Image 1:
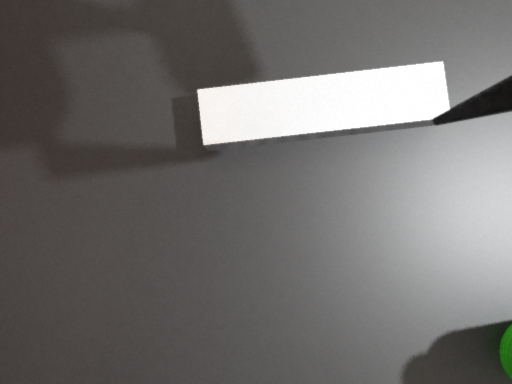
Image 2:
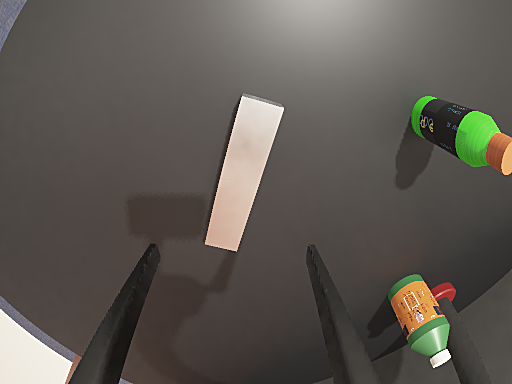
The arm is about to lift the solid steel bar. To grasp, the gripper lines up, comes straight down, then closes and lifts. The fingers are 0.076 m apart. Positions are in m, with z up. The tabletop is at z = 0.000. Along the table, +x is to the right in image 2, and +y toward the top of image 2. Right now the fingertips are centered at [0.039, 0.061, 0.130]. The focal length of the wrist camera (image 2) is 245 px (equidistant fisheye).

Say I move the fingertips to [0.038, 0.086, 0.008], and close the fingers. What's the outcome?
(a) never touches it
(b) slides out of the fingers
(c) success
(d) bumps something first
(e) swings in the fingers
e

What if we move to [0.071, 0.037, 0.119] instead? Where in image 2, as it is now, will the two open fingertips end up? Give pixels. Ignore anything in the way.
[223, 269] and [347, 265]

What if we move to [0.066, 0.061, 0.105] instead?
[213, 222] and [340, 221]

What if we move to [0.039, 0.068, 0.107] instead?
[167, 214] and [300, 214]

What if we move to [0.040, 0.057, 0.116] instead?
[167, 238] and [302, 239]
